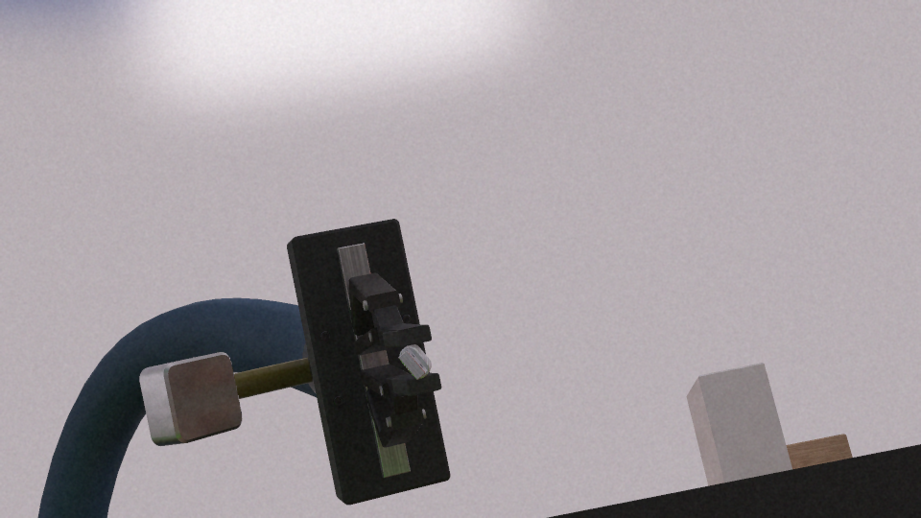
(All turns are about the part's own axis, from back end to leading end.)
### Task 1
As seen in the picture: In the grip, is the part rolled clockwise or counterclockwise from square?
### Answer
counterclockwise

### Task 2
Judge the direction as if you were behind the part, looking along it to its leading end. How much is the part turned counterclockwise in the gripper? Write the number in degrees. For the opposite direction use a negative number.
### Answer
-28.6

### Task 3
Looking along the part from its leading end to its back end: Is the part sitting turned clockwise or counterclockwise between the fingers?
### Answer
counterclockwise

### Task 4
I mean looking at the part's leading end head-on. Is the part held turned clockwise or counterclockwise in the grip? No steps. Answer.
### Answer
counterclockwise
